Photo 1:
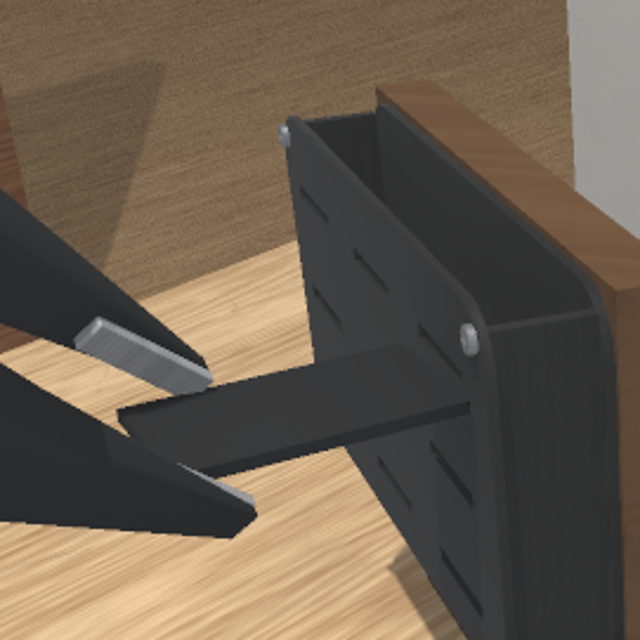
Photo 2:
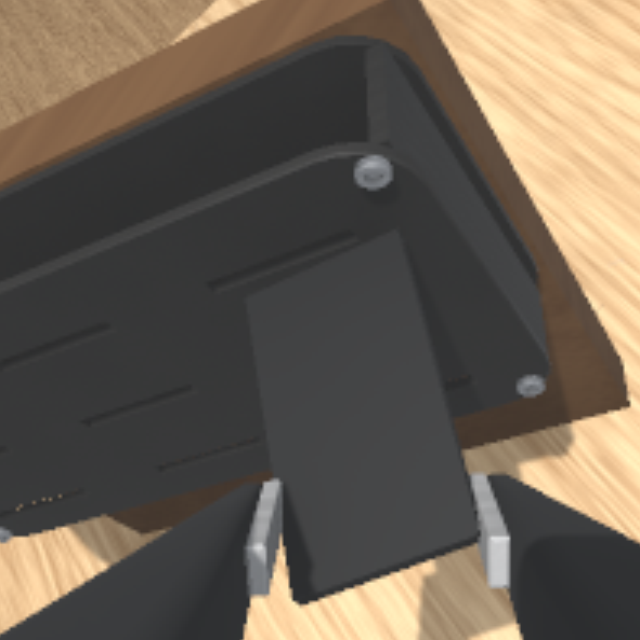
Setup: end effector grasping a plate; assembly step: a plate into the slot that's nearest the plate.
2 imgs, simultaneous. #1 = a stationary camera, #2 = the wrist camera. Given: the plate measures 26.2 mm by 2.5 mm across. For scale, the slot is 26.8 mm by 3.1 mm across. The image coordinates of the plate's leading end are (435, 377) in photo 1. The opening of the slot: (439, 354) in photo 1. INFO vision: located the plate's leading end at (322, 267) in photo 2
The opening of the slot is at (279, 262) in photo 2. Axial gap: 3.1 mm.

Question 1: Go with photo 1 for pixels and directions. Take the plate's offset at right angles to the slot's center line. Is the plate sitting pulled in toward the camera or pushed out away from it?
Pulled in toward the camera, 6.2 mm.
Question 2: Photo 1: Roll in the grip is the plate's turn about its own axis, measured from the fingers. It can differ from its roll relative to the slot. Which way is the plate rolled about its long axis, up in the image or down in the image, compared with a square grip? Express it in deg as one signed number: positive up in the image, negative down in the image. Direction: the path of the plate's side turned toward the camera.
22.2
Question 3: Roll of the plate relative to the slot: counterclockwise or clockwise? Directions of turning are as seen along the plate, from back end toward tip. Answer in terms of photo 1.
clockwise
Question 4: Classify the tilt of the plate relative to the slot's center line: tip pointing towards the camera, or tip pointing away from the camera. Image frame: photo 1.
away
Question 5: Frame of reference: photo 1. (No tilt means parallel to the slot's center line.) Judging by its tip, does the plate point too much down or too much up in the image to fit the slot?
up
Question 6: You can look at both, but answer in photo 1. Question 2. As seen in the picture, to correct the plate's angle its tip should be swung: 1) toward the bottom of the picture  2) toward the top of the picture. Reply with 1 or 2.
1
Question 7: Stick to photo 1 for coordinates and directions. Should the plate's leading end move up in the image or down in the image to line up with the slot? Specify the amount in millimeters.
up, 3.8 mm
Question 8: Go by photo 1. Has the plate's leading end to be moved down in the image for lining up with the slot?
no
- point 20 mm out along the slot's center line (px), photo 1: (331, 373)
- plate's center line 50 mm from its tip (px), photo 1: (163, 443)
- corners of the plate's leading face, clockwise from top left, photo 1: (402, 342), (470, 400), (470, 413), (403, 354)
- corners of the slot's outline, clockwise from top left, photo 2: (204, 283), (349, 228), (359, 240), (215, 293)
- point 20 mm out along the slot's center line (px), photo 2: (278, 369)
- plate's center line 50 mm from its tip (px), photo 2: (382, 548)
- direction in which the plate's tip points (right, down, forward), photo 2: [-0.17, -0.84, 0.52]
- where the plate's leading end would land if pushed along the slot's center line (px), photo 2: (322, 251)
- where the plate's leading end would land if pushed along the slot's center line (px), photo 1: (452, 374)
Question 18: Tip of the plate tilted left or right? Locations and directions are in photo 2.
Left
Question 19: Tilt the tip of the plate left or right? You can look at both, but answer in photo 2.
Right
